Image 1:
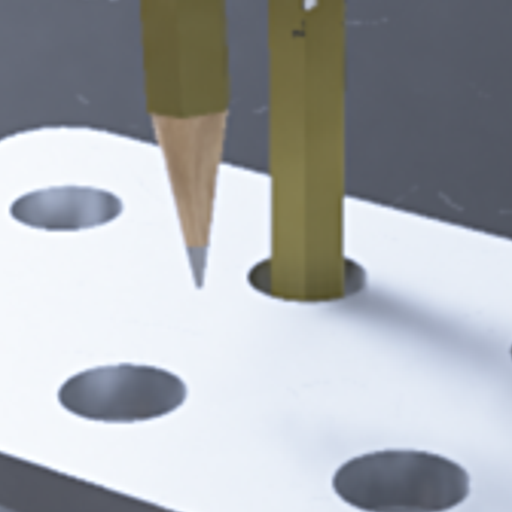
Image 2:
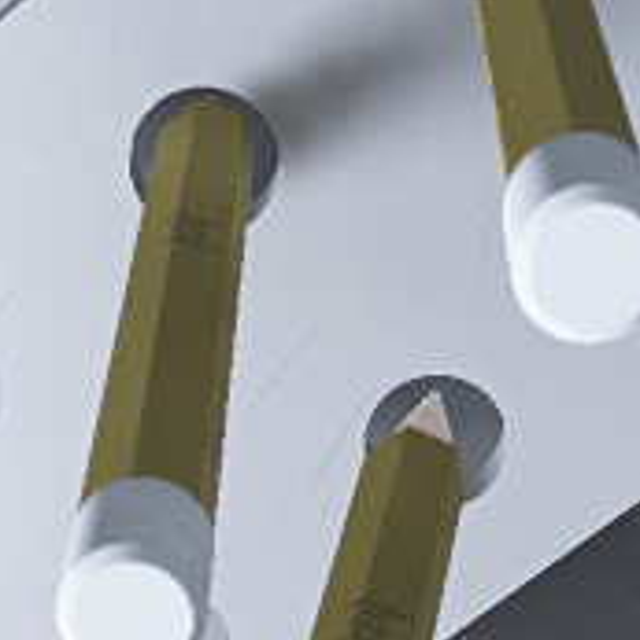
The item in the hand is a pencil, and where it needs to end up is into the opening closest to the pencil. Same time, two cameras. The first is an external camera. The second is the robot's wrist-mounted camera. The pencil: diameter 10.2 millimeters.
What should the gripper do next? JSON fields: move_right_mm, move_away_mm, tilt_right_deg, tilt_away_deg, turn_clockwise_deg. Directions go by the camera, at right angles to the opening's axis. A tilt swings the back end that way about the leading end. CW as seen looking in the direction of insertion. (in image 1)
{"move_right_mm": -9.1, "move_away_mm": -2.9, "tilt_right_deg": 2, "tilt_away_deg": -6, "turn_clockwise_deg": 0}

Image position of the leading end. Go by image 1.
(199, 287)

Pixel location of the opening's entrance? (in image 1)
(122, 392)

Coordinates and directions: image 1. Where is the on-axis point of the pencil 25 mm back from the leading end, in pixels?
(187, 75)

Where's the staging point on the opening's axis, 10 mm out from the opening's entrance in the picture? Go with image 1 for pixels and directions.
(120, 314)

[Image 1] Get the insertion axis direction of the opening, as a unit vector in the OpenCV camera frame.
[0.01, 0.90, 0.44]

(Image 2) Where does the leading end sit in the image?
(434, 396)

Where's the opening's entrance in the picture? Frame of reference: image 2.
(435, 443)

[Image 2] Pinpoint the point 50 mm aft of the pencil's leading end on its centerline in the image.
(382, 601)

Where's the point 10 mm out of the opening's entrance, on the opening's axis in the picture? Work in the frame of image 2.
(438, 478)

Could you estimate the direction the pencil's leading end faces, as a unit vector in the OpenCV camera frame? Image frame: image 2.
[0.14, -0.53, 0.83]

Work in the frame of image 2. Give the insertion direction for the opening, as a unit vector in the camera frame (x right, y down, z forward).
[0.02, -0.53, 0.85]

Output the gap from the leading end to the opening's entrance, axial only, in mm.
12 mm

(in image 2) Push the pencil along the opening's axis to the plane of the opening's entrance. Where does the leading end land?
(432, 356)

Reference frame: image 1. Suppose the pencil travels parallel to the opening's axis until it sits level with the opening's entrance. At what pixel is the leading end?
(201, 379)
